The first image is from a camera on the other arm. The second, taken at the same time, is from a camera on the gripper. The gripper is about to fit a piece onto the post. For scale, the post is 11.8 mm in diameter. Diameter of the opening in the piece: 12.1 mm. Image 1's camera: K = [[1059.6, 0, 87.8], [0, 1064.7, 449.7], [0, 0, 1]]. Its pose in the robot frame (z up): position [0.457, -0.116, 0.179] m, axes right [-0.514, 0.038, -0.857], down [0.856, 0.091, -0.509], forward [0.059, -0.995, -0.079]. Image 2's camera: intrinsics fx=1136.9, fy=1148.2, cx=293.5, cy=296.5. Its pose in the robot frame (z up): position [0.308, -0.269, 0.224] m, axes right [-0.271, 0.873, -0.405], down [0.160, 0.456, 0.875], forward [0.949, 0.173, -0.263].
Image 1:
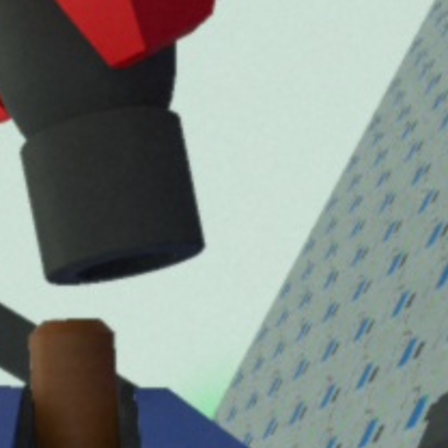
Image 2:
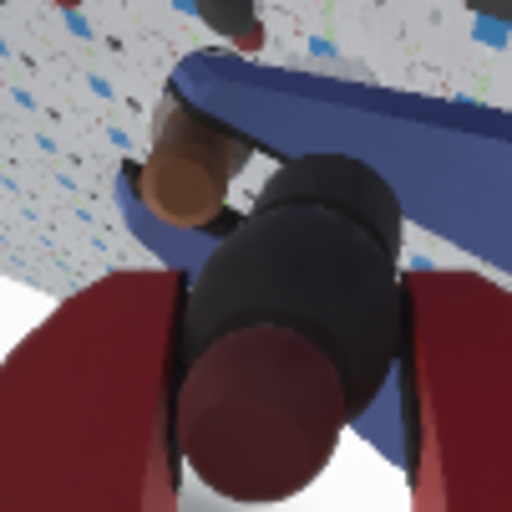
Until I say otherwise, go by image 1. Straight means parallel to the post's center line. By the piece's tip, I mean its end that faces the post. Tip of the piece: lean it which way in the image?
Left

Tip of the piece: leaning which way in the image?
Right

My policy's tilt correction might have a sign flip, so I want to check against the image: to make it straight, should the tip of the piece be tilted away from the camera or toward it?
The tip should be tilted away from the camera.

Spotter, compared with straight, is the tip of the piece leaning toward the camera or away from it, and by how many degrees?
Toward the camera, 5°

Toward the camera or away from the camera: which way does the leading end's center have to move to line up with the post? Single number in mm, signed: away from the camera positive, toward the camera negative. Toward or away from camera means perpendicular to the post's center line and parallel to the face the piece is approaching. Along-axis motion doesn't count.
18

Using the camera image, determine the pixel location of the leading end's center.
(125, 265)

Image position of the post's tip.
(71, 319)

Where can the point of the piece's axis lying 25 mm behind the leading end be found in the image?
(84, 59)

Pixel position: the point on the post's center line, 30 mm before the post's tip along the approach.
(59, 93)

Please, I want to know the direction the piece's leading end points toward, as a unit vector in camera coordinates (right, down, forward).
[0.19, 0.98, 0.00]

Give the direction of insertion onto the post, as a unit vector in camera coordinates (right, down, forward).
[0.05, 0.99, 0.09]

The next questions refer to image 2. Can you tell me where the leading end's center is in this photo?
(327, 225)

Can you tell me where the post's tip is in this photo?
(182, 188)

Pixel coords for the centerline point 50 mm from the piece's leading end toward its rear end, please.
(255, 431)

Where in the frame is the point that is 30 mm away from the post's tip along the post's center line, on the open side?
(157, 263)

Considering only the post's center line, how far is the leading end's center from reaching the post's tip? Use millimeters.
5 mm

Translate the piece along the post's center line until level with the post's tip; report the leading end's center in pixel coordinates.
(326, 213)

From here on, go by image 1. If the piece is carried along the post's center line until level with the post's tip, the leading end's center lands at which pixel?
(127, 311)

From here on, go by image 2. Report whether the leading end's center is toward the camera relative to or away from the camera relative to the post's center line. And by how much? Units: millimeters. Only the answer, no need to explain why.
Away, 1 mm

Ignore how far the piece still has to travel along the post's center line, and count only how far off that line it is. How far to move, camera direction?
1 mm toward the camera.

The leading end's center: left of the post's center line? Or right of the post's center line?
Right
